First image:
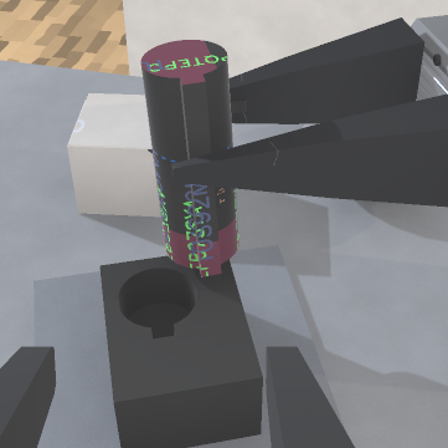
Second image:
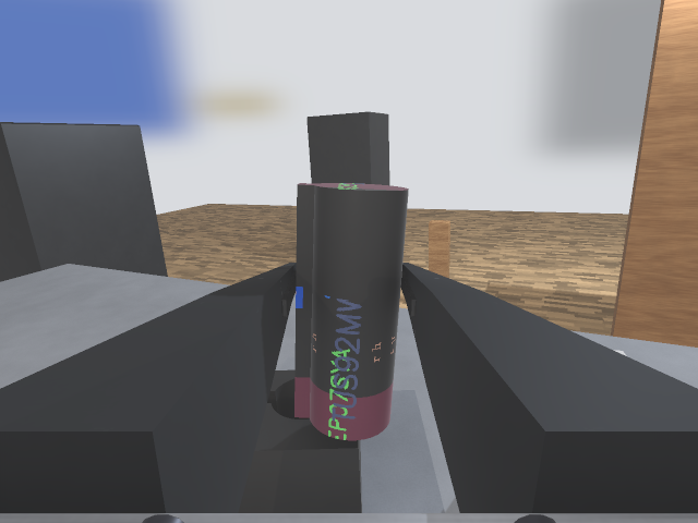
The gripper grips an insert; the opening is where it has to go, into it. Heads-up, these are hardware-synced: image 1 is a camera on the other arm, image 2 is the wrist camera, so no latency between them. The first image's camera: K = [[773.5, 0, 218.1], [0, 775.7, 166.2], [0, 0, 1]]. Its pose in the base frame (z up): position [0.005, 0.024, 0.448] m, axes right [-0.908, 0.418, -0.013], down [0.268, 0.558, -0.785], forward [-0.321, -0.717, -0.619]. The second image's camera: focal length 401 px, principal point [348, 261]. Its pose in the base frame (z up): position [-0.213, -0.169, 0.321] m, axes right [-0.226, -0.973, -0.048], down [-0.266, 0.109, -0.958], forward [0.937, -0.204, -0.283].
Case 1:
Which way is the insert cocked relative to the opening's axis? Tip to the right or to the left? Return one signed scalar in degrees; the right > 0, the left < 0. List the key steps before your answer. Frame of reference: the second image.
Tip at [349, 412]
50 mm back along its center line: [355, 288]
If it were straight, that would be at [342, 290]
The difference has a component of 13.4 px to the right
At about 2.85 px/mm, that's 13.4 / 2.85 = 4.7 mm
Its top leans asin(4.7 / 50) = 5° that way, so its tip points to the left
Final answer: -5
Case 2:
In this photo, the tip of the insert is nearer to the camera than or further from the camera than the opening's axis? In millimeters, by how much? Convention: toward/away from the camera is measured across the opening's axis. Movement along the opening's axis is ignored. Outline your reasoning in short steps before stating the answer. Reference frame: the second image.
The second image: tip at [349, 412], opening at [307, 395]
The first image: tip at [202, 243], opening at [157, 296]
Let g be the gap along the axis, d the offset away from the second image's camera, and s the offset to the right in the second image
s ≈ 16.6 mm
In the second image it looks -8.2 mm out along the axis: 0.82 g + 0.56 d - 0.03 s = -8.2
In the first image it looks 20.6 mm across the axis (right is positive): -0.99 d - 0.17 s = 20.6
Solving: g = 6.8 mm, d = -23.7 mm
Final answer: Nearer, 23.7 mm
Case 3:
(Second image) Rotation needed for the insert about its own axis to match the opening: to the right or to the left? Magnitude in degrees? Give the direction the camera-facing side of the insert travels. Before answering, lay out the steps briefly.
Across its tip, its midline runs from [302, 411] to [396, 414]
Matched to the opening, that would run from [302, 410] to [396, 414]
So it's rolled about 1° to the right
Final answer: Left, 1 deg
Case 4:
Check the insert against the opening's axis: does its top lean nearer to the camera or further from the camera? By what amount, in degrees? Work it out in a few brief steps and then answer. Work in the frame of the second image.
Tip at [349, 412]
50 mm back along its center line: [355, 288]
If it were straight, that would be at [342, 290]
The difference has a component of 1.3 px further from the camera
At about 1.02 px/mm, that's 1.3 / 1.02 = 1.3 mm
Its top leans asin(1.3 / 50) = 1° that way, so its tip points nearer to the camera
Final answer: Further, 1 deg
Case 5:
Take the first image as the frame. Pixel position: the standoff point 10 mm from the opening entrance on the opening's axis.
[155, 279]
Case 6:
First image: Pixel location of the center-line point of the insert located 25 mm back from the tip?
[197, 195]
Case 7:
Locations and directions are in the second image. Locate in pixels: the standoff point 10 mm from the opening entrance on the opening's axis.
[305, 375]
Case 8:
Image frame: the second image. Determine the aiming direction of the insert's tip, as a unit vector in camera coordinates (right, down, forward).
[-0.04, 0.97, 0.25]
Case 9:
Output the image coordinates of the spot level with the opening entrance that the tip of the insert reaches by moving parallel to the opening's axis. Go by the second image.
[350, 428]
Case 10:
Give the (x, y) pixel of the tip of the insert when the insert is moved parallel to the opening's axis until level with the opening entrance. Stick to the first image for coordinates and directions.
[202, 255]
